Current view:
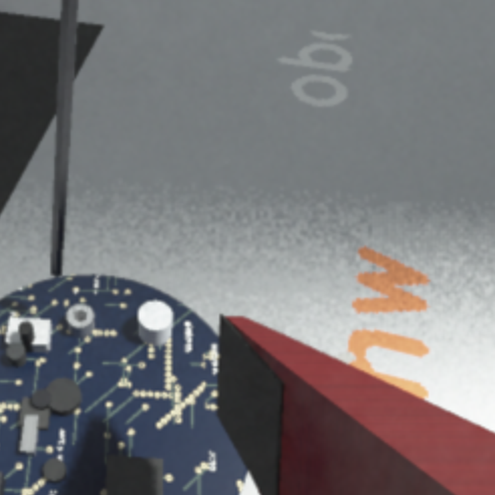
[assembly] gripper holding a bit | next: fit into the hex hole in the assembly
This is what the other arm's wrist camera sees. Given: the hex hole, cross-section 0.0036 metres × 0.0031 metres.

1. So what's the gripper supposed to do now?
Tilt the bit's tail end 7.9° left and 7.8° towards the camera, pivoting on its tip. Move the bit 4.1 mm right and 4.5 mm towards the camera. Then slide it straight in.
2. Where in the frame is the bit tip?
[56, 273]
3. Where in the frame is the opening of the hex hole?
[80, 315]
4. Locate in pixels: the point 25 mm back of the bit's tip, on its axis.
[60, 184]
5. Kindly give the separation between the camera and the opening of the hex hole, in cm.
15.6 cm
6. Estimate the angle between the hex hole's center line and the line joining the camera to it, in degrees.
32.5
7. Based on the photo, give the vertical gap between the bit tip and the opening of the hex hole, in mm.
11.5
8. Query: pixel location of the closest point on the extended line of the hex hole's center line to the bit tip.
[76, 287]
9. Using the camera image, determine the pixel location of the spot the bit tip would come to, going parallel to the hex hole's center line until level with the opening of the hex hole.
[60, 301]
